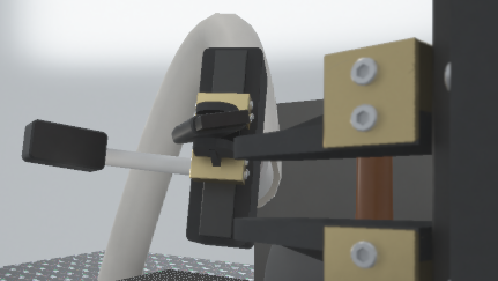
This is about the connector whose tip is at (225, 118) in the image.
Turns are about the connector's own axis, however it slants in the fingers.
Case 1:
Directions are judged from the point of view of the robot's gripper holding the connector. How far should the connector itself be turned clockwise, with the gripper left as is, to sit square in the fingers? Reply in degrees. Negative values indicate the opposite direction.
-15.5
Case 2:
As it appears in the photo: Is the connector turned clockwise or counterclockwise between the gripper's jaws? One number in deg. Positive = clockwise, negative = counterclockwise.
-15.5
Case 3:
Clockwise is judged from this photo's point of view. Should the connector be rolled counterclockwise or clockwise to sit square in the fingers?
clockwise
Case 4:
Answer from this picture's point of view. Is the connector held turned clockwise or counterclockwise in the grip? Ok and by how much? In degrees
counterclockwise, 15.5°
